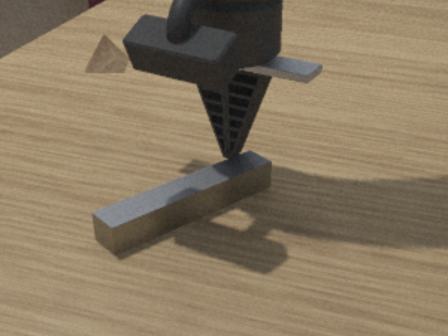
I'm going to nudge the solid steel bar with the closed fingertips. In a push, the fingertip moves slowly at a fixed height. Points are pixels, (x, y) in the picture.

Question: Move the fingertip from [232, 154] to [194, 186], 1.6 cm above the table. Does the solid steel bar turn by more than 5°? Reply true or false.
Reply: true
